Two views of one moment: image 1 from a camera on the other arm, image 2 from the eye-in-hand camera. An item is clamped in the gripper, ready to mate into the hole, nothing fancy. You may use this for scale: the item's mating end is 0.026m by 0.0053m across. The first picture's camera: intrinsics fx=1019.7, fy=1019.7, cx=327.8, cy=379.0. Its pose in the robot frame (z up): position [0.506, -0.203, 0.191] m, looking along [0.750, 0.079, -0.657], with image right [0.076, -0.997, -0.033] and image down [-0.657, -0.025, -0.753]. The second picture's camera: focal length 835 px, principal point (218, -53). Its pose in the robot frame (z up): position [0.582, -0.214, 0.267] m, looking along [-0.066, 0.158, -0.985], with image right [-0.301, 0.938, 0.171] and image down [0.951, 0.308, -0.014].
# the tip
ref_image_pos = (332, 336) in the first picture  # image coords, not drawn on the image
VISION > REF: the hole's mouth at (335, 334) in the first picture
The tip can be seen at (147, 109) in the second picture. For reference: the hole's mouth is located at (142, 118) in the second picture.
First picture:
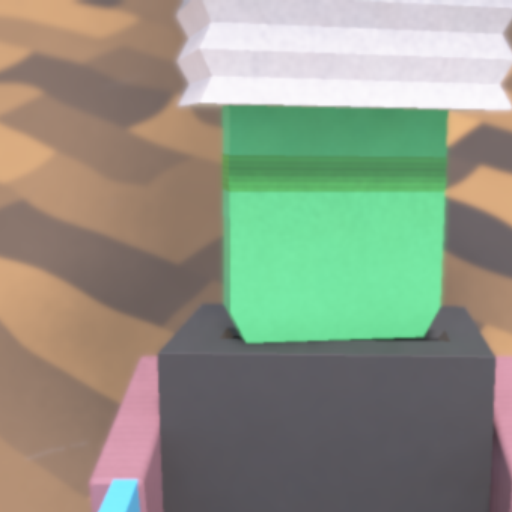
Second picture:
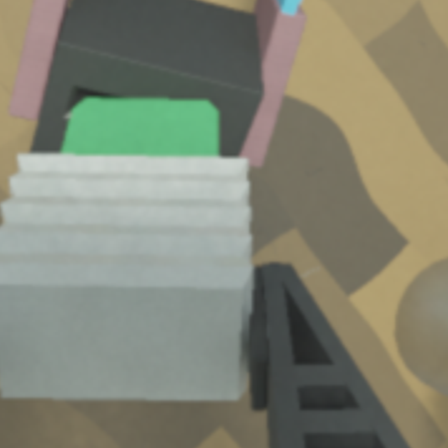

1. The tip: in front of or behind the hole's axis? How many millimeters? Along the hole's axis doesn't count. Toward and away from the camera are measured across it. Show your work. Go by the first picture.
The first picture: tip at (332, 336), hole at (335, 334)
The second picture: tip at (147, 109), hole at (142, 118)
Let g be the gap along the axis, d the offset away from the first picture's camera, and s the offset to the right in the first picture
s ≈ -0.4 mm
In the first picture it looks -0.2 mm out along the axis: 0.98 g + 0.19 d = -0.2
In the second picture it looks -1.8 mm out along the axis: 0.6 g + 0.79 d - 0.12 s = -1.8
Solving: g = 0.3 mm, d = -2.6 mm
Answer: 2.6 mm in front
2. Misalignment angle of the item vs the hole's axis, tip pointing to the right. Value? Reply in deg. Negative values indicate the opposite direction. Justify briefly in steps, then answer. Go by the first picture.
Tip at (332, 336)
30 mm back along its center line: (336, 82)
If it were straight, that would be at (333, 82)
The difference has a component of 2.7 px to the right
At about 8.6 px/mm, that's 2.7 / 8.6 = 0.3 mm
Its tail end leans asin(0.3 / 30) = 1° that way, so its tip points to the left
Answer: -1
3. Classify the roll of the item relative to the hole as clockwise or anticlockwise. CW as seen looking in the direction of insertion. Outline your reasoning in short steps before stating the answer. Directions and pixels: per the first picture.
Across its tip, its midline runs from (243, 339) to (417, 333)
Matched to the hole, that would run from (242, 334) to (422, 337)
So it's rolled about 16° anticlockwise
Answer: anticlockwise
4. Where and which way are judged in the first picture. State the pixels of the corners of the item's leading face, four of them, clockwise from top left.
(240, 335), (411, 329), (423, 336), (246, 342)
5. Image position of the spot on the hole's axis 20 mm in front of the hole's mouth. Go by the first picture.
(336, 172)
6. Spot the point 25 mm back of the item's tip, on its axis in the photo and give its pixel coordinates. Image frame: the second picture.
(135, 204)
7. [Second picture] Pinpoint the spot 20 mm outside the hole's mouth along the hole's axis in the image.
(133, 193)
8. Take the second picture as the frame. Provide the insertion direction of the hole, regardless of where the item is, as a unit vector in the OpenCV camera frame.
[-0.01, -0.43, 0.90]
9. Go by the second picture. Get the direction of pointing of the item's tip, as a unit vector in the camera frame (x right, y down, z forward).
[0.00, -0.42, 0.91]
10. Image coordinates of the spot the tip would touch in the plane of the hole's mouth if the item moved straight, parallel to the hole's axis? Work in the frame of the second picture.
(147, 108)
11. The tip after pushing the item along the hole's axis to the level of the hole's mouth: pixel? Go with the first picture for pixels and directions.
(332, 338)
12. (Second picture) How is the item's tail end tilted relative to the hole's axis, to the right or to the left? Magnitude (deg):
1° left
